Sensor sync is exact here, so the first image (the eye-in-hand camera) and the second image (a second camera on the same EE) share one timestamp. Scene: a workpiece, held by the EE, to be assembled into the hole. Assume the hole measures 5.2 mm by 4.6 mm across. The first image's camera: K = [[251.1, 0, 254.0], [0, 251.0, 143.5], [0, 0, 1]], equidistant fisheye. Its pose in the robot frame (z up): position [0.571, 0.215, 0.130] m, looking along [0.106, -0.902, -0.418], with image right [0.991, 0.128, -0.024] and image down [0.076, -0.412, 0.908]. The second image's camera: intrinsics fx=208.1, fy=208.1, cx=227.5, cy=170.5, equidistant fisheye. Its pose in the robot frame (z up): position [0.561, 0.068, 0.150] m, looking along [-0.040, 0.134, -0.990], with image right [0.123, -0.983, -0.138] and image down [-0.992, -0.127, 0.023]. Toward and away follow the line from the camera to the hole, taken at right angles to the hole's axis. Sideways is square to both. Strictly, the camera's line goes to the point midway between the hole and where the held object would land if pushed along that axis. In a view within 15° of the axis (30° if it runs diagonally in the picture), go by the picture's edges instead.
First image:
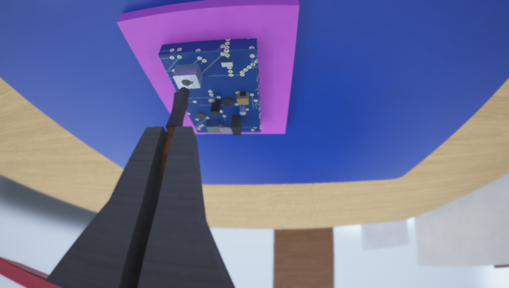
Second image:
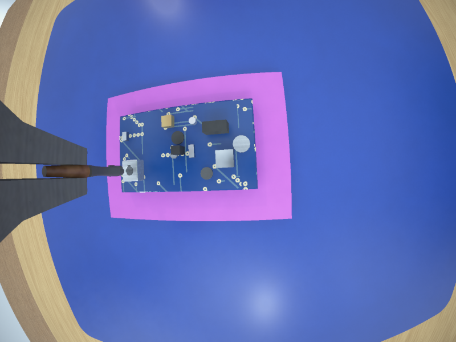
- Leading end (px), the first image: [184, 89]
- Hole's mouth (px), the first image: [186, 82]
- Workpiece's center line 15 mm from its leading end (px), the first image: [177, 116]
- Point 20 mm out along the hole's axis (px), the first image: [178, 122]
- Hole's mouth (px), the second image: [129, 170]
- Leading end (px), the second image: [122, 171]
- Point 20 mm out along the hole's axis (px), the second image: [102, 171]
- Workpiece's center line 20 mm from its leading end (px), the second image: [89, 171]
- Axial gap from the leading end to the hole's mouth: 4 mm
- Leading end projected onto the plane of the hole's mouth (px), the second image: [127, 171]
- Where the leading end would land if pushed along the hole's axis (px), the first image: [185, 81]
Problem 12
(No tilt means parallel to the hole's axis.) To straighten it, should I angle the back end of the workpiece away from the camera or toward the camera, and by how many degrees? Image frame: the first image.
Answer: Away from the camera, 8 degrees
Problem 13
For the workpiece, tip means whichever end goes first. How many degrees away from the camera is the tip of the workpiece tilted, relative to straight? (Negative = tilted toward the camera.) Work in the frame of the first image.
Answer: 8°
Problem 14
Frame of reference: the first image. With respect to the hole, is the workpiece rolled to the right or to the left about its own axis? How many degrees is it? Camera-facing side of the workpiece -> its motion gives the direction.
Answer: Can't tell exactly from this view: probably between 11° left and 20° right. I'd look again from closer, or from another side.
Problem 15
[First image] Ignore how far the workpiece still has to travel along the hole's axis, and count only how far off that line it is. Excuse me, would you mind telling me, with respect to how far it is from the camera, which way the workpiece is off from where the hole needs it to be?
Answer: Too near the camera
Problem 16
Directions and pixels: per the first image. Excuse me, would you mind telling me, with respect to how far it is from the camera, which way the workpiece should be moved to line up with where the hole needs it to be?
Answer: Farther from the camera
